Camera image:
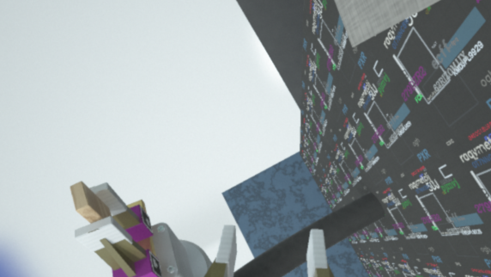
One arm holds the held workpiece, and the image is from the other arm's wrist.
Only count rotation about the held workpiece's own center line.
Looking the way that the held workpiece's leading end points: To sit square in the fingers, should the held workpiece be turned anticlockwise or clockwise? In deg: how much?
8° anticlockwise
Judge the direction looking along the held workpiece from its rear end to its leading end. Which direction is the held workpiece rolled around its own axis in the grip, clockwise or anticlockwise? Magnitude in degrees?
8° clockwise
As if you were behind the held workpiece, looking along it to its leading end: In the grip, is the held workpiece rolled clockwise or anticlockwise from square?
Clockwise
